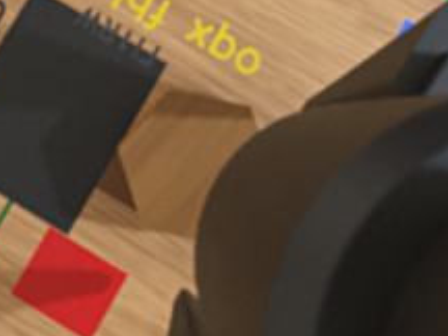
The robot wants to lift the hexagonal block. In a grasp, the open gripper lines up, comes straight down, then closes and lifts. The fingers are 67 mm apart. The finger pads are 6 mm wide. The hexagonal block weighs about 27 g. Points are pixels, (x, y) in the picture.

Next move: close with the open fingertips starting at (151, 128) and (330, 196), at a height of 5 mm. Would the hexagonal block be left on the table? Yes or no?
Yes
